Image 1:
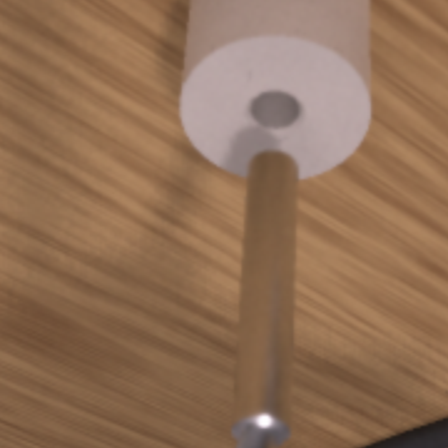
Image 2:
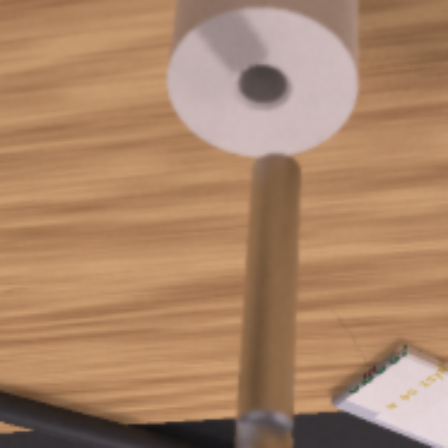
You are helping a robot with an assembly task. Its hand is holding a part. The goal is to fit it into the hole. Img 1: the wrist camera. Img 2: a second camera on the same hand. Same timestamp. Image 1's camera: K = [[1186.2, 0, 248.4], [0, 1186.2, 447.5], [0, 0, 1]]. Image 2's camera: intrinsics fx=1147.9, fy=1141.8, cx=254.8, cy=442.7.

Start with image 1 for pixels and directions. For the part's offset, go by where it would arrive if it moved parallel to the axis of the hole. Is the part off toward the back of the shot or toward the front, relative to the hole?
Toward the front
